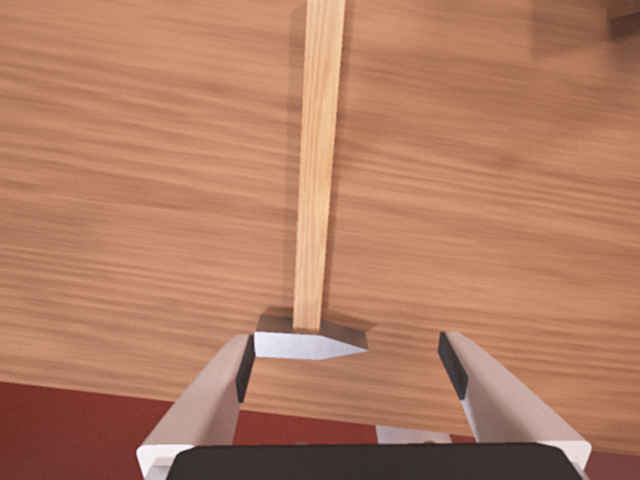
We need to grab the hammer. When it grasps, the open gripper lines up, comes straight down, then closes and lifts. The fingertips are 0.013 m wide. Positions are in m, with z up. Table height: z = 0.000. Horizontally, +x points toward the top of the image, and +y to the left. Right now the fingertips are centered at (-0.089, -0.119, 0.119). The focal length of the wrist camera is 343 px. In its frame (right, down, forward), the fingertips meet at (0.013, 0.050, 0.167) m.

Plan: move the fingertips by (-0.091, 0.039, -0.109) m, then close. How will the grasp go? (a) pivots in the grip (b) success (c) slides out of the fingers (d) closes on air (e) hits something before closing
e

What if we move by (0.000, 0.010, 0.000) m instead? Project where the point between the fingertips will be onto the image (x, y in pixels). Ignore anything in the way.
(325, 343)

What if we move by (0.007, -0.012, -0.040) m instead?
(363, 290)

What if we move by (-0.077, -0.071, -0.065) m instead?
(433, 372)

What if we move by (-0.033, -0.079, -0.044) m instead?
(464, 341)

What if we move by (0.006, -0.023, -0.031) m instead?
(383, 298)

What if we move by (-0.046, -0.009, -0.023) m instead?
(357, 381)

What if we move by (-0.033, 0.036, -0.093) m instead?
(290, 300)
